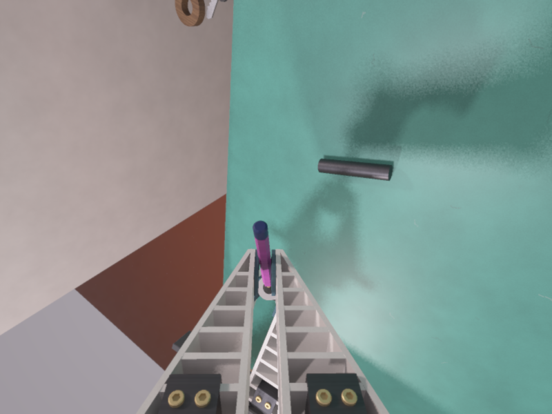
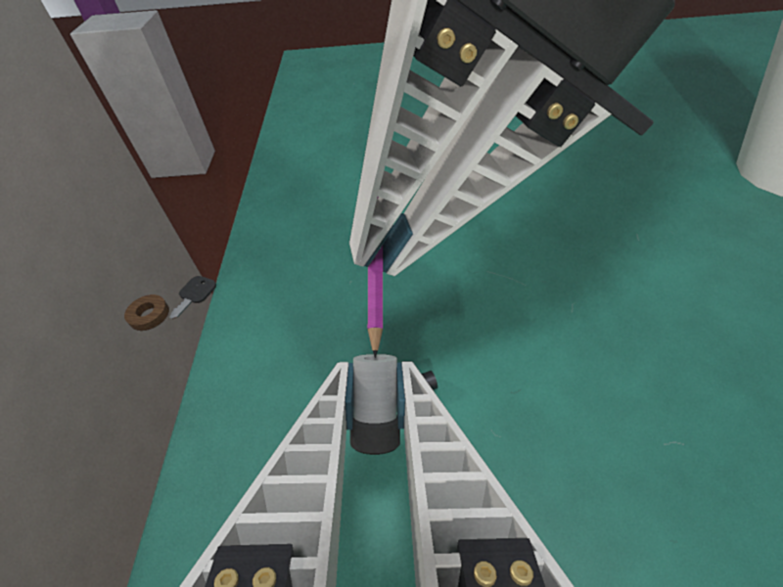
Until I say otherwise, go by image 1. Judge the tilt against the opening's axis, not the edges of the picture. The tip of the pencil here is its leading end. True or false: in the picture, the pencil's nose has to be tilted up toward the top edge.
True
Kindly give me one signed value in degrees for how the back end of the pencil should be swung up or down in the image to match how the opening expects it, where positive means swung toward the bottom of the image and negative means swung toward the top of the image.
+19°
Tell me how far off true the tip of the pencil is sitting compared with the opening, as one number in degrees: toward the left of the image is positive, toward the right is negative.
10°
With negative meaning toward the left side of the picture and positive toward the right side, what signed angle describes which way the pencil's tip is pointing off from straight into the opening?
-10°
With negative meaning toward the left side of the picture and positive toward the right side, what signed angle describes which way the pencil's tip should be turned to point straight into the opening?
+10°
